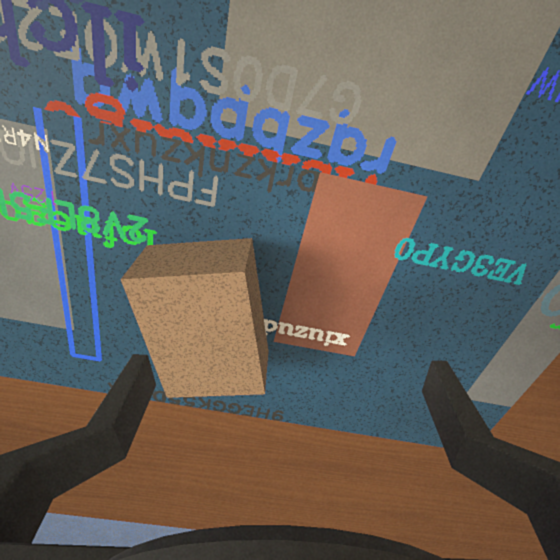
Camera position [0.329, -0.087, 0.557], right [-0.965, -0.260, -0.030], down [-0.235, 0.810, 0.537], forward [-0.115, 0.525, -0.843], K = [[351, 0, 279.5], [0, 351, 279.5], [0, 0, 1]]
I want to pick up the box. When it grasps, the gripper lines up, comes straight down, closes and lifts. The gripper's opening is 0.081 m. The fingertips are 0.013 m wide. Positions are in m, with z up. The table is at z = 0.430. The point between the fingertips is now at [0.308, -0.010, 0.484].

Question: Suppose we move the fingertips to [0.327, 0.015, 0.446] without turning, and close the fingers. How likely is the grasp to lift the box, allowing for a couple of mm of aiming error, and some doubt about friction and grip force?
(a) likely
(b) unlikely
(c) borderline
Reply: a

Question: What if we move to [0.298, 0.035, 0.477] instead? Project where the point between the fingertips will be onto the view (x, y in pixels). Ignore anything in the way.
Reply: [280, 444]

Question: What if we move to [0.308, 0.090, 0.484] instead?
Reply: [226, 524]
